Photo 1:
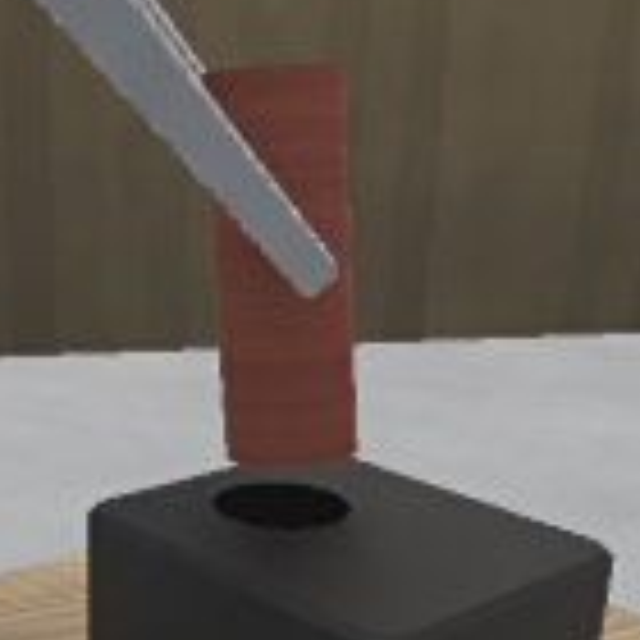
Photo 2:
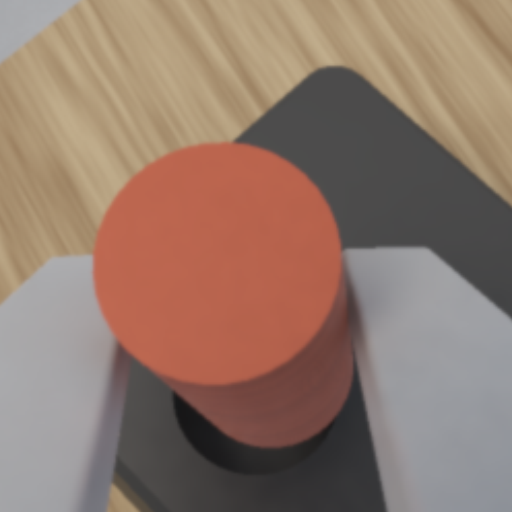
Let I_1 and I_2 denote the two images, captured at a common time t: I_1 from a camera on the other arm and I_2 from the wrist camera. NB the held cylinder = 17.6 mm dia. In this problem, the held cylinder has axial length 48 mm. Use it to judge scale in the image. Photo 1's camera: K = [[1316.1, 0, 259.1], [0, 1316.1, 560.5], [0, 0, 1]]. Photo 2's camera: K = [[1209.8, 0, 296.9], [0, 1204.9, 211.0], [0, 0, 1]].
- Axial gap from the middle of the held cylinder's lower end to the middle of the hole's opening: 7.9 mm
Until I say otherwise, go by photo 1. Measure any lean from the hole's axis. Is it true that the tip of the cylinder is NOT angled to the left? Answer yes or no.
yes
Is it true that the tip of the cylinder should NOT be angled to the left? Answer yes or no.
no
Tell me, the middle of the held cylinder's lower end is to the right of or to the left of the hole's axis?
Right
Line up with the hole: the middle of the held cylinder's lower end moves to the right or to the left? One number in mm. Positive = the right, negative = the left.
-1.0
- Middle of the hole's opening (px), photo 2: [256, 391]
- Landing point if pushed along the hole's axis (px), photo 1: [288, 508]
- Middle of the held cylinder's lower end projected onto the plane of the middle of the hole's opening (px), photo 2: [270, 383]
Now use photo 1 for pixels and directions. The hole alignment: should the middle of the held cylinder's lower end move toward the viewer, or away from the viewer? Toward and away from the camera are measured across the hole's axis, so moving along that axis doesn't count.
Away
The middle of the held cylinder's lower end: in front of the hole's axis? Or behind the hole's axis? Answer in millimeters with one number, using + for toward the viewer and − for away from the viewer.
1.6
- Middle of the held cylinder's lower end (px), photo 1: [291, 453]
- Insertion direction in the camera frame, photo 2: [-0.03, 0.38, 0.92]
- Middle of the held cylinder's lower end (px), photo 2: [271, 365]
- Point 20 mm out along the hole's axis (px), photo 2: [256, 342]
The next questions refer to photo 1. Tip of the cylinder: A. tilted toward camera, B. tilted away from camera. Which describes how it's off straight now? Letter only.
A
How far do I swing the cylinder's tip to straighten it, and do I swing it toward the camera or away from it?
5.5°, away from the camera
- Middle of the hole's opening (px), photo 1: [281, 504]
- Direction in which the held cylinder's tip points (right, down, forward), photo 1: [0.06, 0.96, 0.29]
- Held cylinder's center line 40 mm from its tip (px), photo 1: [275, 137]
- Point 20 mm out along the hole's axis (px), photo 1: [289, 360]
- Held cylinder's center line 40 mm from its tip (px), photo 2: [228, 284]
